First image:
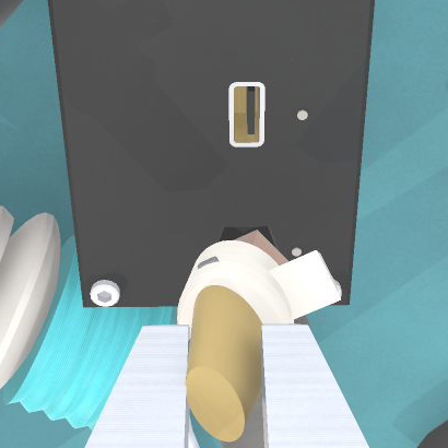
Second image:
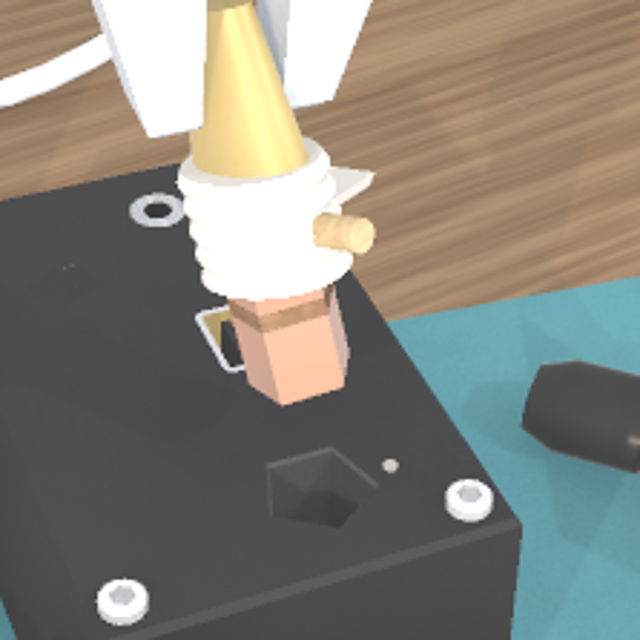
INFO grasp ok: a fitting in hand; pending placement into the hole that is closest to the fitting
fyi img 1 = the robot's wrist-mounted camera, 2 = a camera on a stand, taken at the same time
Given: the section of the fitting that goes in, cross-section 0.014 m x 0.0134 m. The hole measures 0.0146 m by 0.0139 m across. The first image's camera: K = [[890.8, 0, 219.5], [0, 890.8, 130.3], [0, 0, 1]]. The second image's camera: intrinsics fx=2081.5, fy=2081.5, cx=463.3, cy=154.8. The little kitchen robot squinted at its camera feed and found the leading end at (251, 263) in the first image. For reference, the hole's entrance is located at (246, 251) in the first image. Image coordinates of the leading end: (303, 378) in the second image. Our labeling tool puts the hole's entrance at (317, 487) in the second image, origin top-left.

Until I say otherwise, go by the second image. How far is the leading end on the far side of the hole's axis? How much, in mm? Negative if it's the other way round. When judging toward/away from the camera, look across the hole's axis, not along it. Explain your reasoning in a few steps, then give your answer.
The second image: leading end at (303, 378), hole at (317, 487)
The first image: leading end at (251, 263), hole at (246, 251)
Let g be the gap along the axis, d the offset away from the second image's camera, and s the offset to the right in the second image
s ≈ -2.3 mm
In the second image it looks 14.3 mm out along the axis: 0.72 g + 0.7 d = 14.3
In the first image it looks 2.4 mm out along the axis: 0.62 g - 0.71 d + 0.34 s = 2.4
Solving: g = 13.1 mm, d = 7.0 mm
Answer: 7.0
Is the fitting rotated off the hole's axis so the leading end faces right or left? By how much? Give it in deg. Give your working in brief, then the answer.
Leading end at (303, 378)
50 mm back along its center line: (218, 28)
If it were straight, that would be at (312, 63)
The difference has a component of 97.4 px left
At about 8.22 px/mm, that's 97.4 / 8.22 = 11.8 mm
Its back end leans asin(11.8 / 50) = 14° that way, so its leading end points right
Answer: 14° right
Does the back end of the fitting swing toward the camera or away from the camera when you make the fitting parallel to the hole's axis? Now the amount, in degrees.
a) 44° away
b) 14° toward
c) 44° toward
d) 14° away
b
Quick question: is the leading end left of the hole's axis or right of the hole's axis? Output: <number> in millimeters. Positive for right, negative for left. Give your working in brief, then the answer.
Leading end at (303, 378), hole at (317, 487)
Gap along the axis ≈ 13.1 mm
Pushed straight in, it lands at (301, 450)
Its miss has a component of 16.9 px left
Scale that way ≈ 7.39 px/mm
Offset = 16.9 / 7.39 = 2.3 mm
Answer: -2.3
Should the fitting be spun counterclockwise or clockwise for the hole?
Clockwise
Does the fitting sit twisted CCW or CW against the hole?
It sits twisted 28° CCW.
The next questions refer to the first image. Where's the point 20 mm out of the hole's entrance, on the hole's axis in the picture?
(248, 316)
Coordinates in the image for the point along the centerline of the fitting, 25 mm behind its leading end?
(237, 317)
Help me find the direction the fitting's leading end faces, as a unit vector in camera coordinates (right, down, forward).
[0.13, -0.21, 0.97]
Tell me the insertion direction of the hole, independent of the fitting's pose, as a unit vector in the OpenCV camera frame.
[0.00, -0.51, 0.86]
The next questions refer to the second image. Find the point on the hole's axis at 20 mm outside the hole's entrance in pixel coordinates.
(321, 374)
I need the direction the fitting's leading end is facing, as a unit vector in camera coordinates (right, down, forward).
[0.19, 0.91, 0.37]
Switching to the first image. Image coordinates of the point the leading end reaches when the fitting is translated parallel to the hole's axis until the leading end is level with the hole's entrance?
(249, 223)
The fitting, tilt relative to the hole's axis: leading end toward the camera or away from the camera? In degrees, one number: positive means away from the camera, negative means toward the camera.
18
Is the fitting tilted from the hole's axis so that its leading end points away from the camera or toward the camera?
Away
